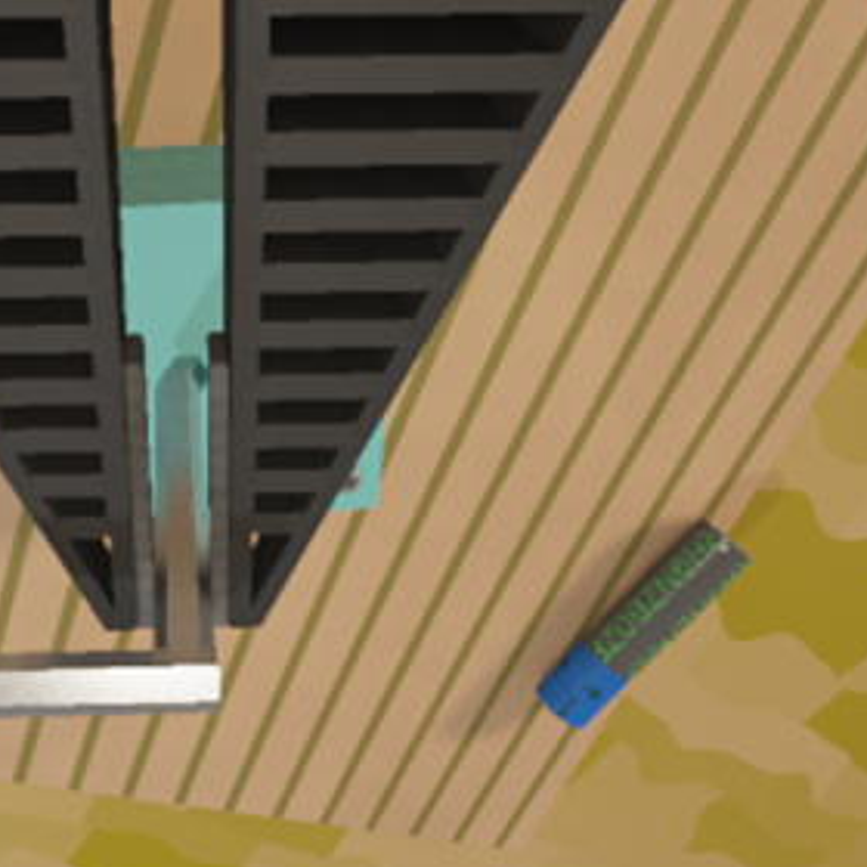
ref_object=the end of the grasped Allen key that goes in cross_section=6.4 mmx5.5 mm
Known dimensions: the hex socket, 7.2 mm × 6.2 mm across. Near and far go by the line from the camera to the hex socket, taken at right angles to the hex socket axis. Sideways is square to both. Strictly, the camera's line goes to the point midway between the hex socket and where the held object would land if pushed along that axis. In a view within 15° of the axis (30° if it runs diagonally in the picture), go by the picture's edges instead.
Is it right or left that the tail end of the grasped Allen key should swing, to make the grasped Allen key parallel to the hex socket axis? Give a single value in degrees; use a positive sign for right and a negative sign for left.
9
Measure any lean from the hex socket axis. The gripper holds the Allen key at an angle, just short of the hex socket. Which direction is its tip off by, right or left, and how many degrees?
Right, 9 degrees
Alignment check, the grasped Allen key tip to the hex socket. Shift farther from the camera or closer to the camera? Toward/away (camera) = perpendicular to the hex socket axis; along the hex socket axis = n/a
Farther
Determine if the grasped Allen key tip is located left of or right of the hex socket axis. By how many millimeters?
Left, 1.8 mm
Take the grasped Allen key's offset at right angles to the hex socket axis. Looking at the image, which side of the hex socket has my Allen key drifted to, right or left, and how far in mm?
Left, 1.8 mm
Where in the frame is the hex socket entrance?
(186, 376)
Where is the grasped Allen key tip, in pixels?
(176, 385)
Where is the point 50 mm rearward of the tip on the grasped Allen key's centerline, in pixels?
(181, 567)
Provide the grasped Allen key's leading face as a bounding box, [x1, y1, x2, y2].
[156, 366, 197, 404]
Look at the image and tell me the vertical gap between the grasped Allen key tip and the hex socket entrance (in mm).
5.3 mm
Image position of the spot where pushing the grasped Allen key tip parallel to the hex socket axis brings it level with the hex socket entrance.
(170, 371)
